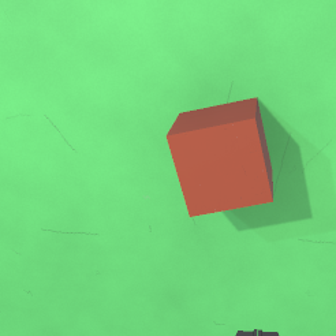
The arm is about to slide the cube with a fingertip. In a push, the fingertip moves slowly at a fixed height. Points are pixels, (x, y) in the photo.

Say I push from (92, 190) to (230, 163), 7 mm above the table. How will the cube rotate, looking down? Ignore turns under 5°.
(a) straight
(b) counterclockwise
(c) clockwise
b
